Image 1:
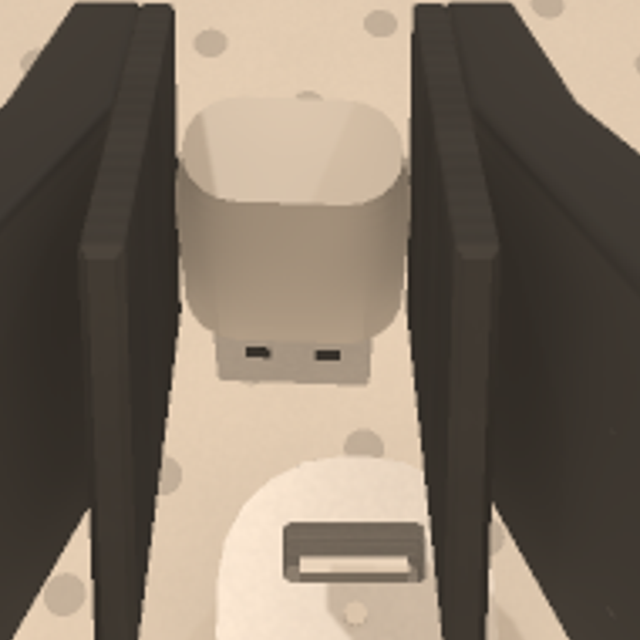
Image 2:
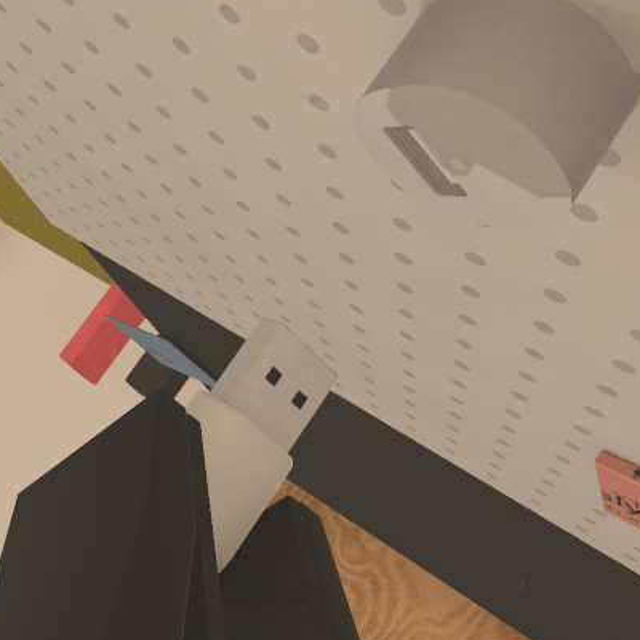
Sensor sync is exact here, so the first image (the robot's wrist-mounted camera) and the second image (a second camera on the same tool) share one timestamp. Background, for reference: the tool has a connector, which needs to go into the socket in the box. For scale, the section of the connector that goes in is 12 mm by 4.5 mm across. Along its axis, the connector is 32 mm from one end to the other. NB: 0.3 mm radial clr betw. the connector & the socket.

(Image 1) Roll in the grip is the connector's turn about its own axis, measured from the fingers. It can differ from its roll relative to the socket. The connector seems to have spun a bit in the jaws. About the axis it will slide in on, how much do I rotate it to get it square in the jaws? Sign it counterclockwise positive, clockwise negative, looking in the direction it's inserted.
2°
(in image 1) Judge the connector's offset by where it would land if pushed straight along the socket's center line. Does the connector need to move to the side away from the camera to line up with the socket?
No
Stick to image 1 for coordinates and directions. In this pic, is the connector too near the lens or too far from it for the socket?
Too far
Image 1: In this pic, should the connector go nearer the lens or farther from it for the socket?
Nearer
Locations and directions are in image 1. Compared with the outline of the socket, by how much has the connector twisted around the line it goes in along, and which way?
Clockwise, 2°.
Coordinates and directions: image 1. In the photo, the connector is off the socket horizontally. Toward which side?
The left side
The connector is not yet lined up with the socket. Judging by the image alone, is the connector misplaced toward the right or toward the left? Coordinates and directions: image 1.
Toward the left
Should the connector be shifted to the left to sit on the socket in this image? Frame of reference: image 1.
No
